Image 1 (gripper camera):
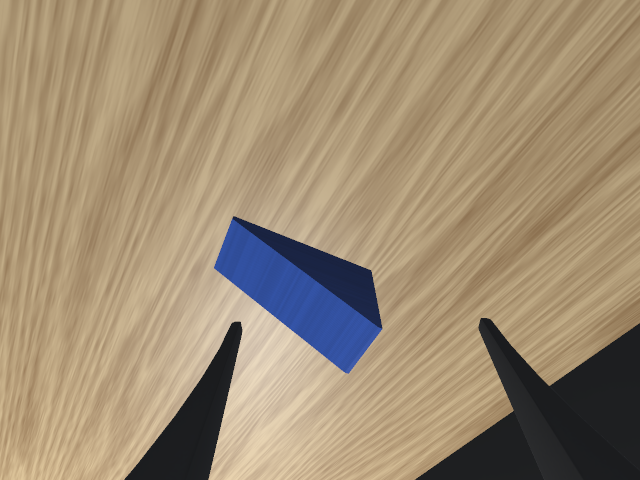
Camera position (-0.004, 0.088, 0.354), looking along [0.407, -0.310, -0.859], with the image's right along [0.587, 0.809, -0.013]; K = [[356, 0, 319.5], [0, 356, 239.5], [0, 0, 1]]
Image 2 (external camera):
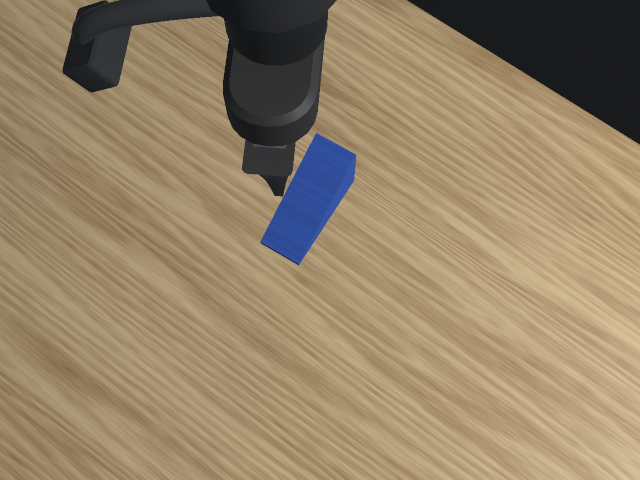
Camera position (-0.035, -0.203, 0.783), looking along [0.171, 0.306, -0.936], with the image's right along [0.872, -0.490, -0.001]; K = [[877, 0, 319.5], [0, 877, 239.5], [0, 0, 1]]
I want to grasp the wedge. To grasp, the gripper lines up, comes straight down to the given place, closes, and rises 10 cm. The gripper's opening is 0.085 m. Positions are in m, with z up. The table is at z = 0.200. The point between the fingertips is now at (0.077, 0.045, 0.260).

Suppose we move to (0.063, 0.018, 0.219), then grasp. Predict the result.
It slips out as the fingers close.
